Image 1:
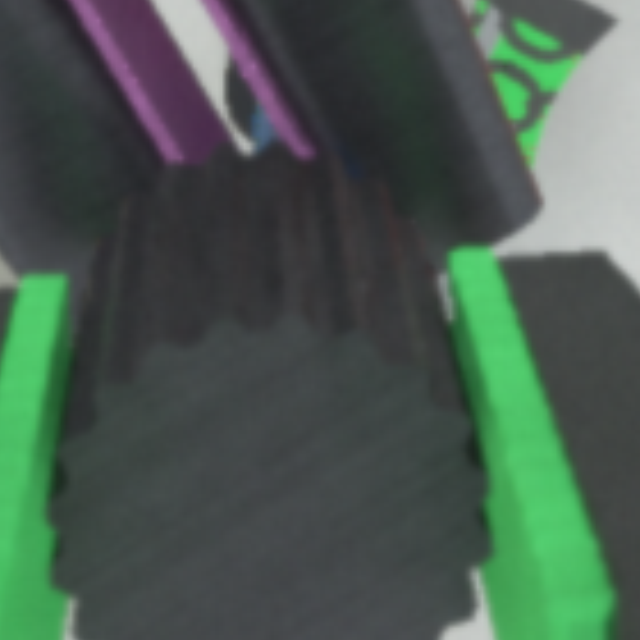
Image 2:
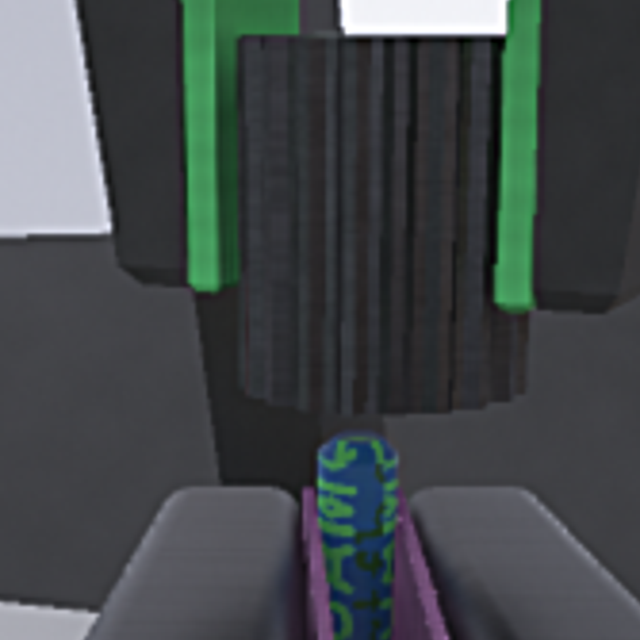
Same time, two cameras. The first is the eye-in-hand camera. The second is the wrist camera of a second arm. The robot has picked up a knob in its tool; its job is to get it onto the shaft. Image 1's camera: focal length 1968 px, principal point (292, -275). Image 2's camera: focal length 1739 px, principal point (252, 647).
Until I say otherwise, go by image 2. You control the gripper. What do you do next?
Swing the knob's back end 3° closer to the camera, pivoting on its leading end. Shift the knob 0.0015 m left. Then guide it straight on.
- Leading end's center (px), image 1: (260, 311)
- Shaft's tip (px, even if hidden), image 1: (292, 282)
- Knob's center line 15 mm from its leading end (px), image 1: (267, 463)
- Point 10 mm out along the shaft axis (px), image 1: (292, 362)
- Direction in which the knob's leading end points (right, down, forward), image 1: [-0.03, -0.12, 0.99]
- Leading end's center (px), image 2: (383, 385)
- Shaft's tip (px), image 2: (358, 436)
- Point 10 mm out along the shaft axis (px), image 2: (362, 275)
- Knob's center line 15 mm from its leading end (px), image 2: (387, 130)
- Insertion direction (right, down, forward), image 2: [0.00, 0.92, 0.39]
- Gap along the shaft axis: 0.0034 m
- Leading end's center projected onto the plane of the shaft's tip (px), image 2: (382, 439)
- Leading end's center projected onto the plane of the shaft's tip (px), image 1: (261, 286)
